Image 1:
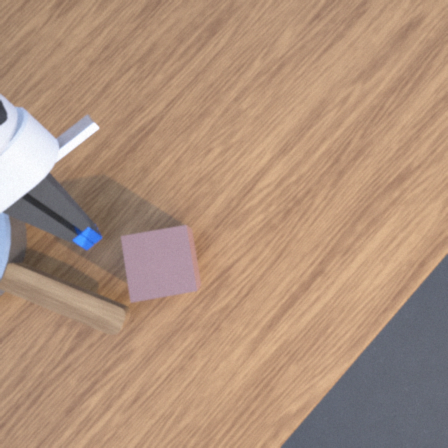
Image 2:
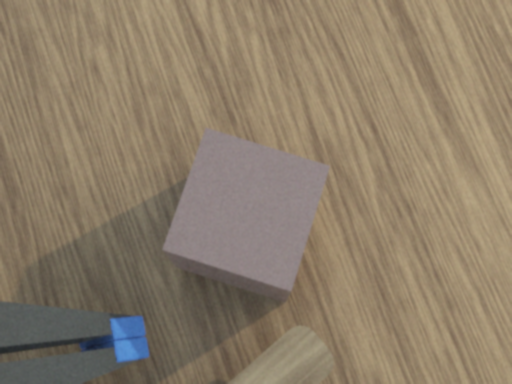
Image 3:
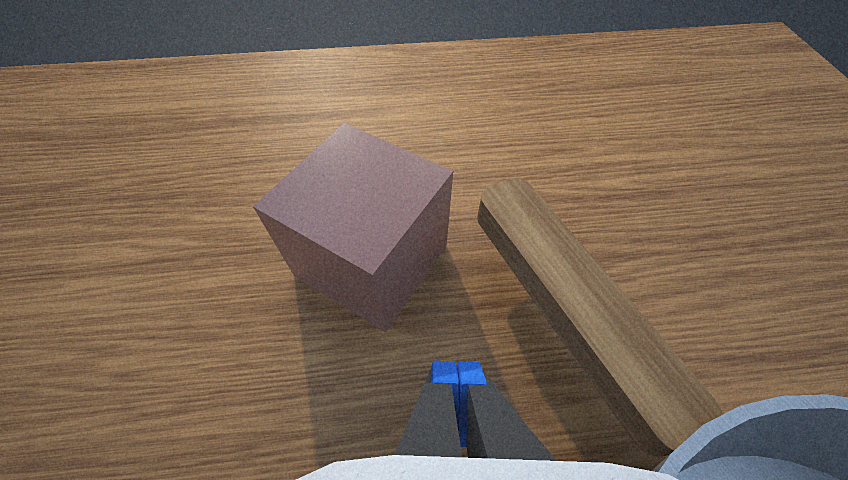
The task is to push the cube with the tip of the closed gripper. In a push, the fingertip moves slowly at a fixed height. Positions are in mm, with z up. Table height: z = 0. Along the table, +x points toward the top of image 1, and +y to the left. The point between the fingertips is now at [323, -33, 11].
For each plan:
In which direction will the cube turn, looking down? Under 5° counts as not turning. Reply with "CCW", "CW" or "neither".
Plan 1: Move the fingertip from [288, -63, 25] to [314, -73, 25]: CW
